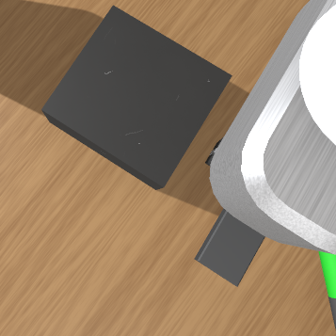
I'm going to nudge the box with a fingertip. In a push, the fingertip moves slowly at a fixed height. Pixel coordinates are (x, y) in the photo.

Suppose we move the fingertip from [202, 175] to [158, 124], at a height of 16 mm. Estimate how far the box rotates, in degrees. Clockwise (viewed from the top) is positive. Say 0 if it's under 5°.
0
